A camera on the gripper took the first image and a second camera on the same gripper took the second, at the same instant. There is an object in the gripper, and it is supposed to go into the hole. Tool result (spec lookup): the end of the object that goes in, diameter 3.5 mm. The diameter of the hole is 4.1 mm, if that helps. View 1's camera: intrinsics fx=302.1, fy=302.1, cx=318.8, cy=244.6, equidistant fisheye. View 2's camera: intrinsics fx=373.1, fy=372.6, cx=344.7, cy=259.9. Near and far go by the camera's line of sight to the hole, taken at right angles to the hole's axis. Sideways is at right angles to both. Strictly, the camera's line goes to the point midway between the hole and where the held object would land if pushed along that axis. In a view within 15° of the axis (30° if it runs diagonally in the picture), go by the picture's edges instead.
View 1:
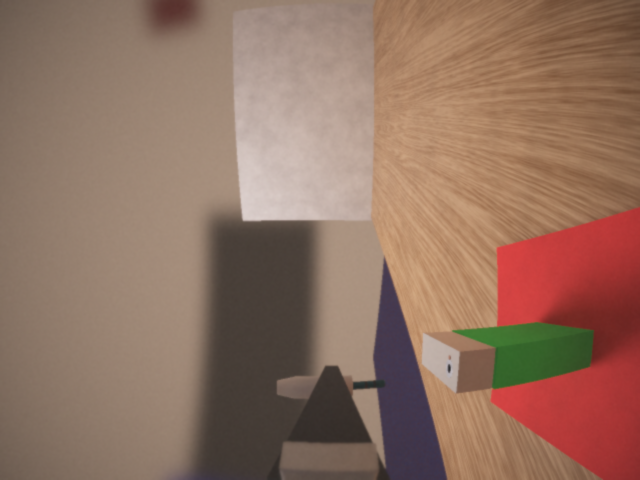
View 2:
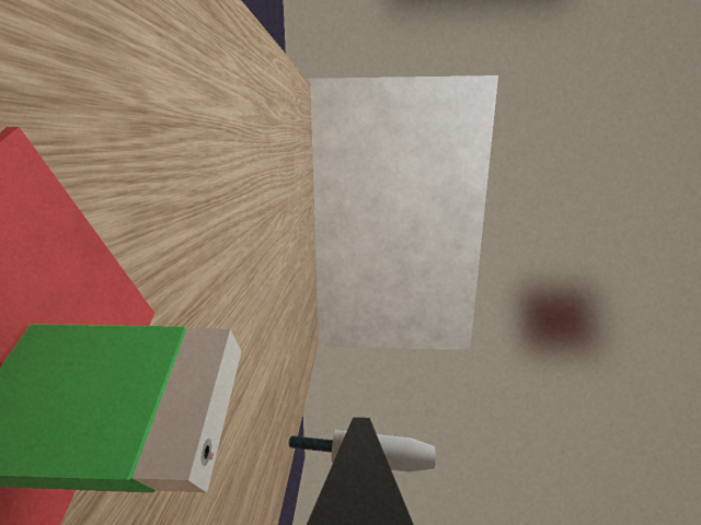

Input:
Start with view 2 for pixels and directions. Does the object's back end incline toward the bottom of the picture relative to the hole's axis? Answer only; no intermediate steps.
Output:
Yes
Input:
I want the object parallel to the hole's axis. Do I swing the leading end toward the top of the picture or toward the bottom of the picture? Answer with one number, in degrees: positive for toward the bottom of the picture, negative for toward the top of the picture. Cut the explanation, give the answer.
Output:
4
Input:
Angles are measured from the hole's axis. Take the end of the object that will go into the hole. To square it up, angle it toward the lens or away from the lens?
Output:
Toward the lens
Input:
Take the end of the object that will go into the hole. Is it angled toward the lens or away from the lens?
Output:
Away from the lens
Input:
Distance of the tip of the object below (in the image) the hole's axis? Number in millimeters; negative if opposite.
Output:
-3.7
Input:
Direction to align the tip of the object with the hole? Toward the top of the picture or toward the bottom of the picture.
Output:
Down
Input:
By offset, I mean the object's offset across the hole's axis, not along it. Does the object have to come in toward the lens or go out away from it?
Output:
out
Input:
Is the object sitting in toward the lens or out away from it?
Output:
in
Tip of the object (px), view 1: [384, 383]
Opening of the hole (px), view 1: [449, 368]
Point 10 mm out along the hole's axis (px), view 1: [427, 370]
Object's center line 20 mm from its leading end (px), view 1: [336, 386]
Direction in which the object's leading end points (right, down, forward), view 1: [1.00, -0.01, 0.04]
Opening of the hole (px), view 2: [206, 452]
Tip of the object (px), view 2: [289, 441]
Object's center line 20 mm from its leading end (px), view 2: [353, 448]
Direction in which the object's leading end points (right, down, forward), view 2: [-0.99, -0.05, 0.12]
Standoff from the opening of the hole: 27.4 mm
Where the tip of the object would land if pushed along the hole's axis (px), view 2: [203, 439]
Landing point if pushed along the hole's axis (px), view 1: [446, 379]
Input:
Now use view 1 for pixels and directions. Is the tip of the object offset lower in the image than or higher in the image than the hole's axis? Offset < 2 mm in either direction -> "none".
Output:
Lower
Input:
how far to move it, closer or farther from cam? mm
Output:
closer, 4.0 mm
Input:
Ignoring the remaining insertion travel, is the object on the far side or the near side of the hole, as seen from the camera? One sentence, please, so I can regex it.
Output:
It is on the far side.
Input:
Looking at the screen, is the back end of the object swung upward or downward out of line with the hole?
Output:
downward
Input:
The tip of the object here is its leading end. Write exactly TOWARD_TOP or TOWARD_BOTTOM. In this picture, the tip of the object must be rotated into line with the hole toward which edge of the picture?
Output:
TOWARD_BOTTOM
